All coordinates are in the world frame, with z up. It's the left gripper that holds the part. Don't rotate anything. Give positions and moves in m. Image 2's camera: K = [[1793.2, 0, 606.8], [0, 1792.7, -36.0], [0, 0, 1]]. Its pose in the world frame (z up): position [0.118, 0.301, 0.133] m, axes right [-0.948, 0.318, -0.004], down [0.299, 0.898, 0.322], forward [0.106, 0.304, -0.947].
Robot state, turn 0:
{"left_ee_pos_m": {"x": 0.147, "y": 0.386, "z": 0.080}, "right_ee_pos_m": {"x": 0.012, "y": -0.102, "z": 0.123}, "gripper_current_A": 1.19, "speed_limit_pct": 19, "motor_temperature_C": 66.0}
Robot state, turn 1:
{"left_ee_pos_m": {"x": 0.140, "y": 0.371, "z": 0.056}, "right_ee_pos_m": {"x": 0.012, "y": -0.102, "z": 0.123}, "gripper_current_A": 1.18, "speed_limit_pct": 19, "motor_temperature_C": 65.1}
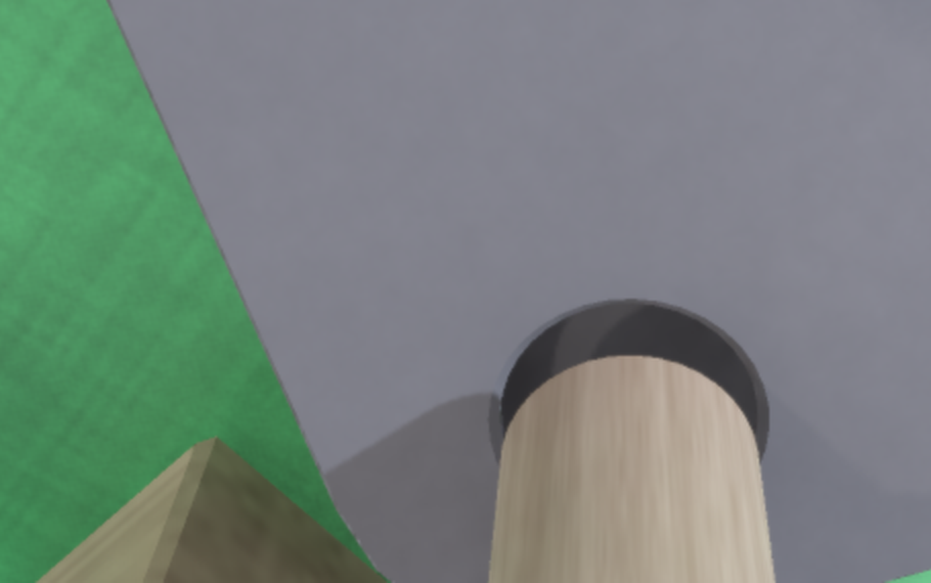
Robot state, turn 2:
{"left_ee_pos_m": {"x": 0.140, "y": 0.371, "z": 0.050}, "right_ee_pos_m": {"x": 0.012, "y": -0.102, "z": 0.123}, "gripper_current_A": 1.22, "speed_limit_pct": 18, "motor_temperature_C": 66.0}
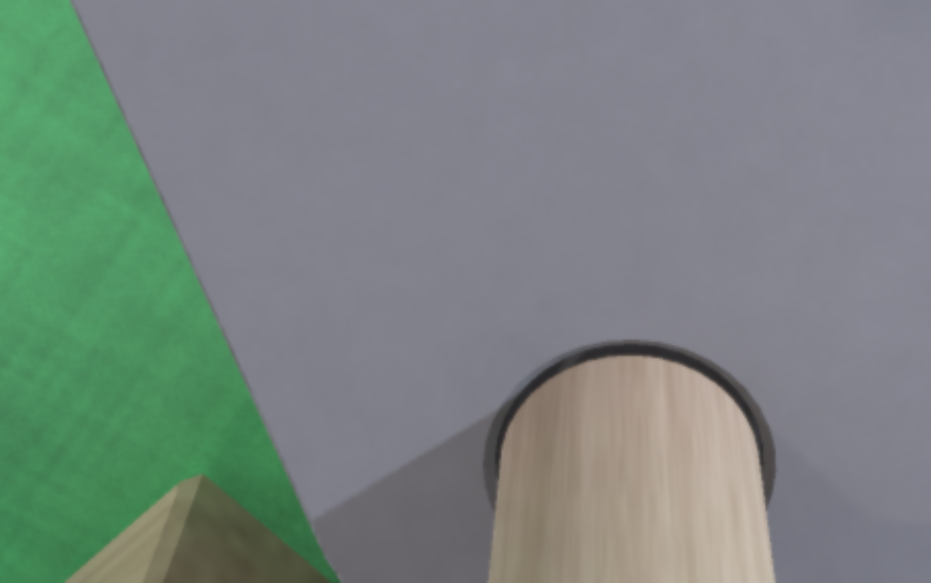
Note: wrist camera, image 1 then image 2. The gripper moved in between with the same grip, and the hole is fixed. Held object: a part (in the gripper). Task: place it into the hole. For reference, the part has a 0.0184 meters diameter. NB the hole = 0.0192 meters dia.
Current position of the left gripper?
{"x": 0.140, "y": 0.371, "z": 0.050}

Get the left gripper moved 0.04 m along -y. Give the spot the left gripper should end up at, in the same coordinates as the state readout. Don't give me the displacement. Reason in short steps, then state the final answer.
Now at {"x": 0.140, "y": 0.371, "z": 0.050}
Move by {"x": 0.000, "y": -0.040, "z": 0.000}
x: 0.140 + 0.000 = 0.140
y: 0.371 - 0.040 = 0.331
z: 0.050 + 0.000 = 0.050
=> {"x": 0.140, "y": 0.331, "z": 0.050}
